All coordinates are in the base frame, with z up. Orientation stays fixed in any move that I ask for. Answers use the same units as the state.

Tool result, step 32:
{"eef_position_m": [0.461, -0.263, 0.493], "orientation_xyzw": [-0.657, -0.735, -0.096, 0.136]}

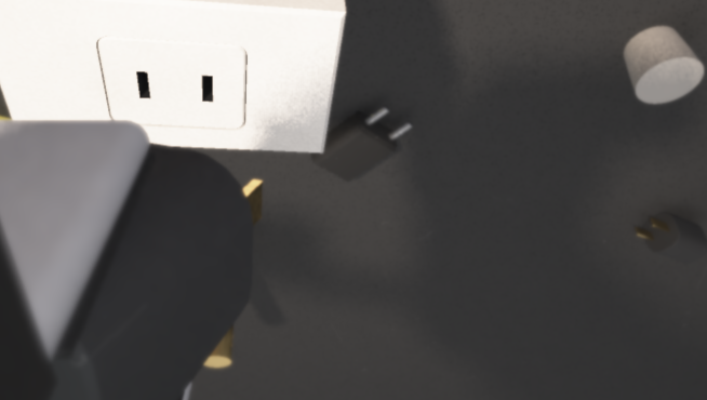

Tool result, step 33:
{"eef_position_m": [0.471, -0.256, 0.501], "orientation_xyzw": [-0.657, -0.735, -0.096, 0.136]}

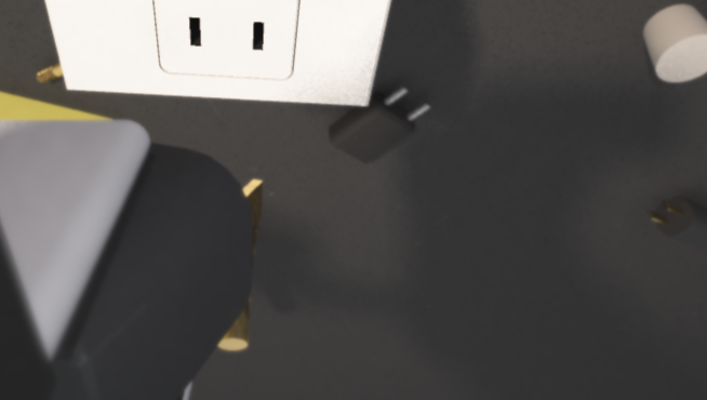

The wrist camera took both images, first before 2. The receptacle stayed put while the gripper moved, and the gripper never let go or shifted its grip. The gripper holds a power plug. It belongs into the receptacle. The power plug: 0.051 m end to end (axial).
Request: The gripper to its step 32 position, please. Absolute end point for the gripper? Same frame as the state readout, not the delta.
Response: [0.461, -0.263, 0.493]
